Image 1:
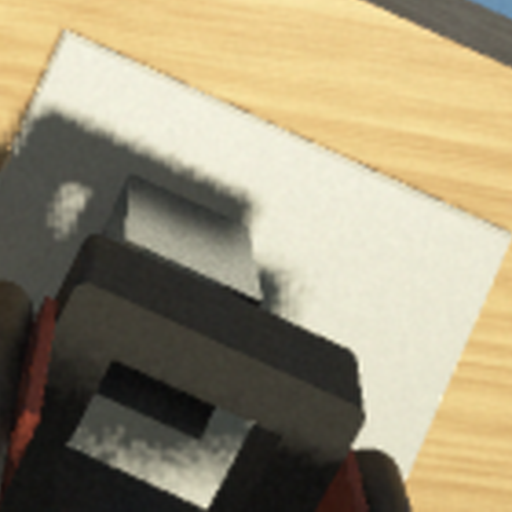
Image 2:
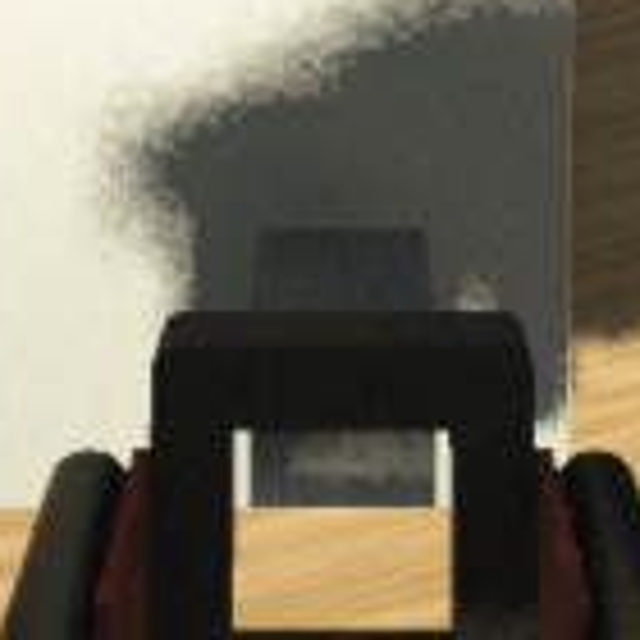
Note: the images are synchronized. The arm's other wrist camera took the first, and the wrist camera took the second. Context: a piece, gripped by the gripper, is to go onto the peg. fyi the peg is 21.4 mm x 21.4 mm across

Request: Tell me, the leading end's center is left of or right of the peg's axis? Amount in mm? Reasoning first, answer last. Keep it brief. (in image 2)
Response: Leading end at (342, 507), peg at (342, 416)
Gap along the axis ≈ 13.8 mm
Pushed straight on, it lands at (342, 416)
Its miss has a component of 0.1 px right
Scale that way ≈ 8.8 px/mm
Offset = 0.1 / 8.8 = 0.0 mm
So: 0.0 mm

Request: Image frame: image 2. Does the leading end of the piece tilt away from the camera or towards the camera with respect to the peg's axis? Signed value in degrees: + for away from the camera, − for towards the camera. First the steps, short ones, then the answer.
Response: Leading end at (342, 507)
10 mm back along its center line: (342, 565)
If it were straight, that would be at (342, 586)
The difference has a component of 19.6 px towards the camera
At about 10.25 px/mm, that's 19.6 / 10.25 = 1.9 mm
Its back end leans asin(1.9 / 10) = 11° that way, so its leading end points away from the camera
So: +11

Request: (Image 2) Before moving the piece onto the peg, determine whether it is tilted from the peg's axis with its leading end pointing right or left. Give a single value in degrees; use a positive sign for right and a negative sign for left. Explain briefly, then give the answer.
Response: Leading end at (342, 507)
10 mm back along its center line: (342, 565)
If it were straight, that would be at (342, 586)
The difference has a component of 0.4 px right
At about 10.51 px/mm, that's 0.4 / 10.51 = 0.0 mm
Its back end leans asin(0.0 / 10) = 0° that way
So: 0
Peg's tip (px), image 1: (163, 339)
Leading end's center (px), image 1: (164, 407)
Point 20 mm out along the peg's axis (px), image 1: (165, 442)
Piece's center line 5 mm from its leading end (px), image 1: (161, 441)
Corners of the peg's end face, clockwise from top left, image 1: (126, 238), (262, 301), (200, 441), (63, 378)
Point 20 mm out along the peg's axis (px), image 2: (342, 555)
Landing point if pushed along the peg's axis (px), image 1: (163, 339)
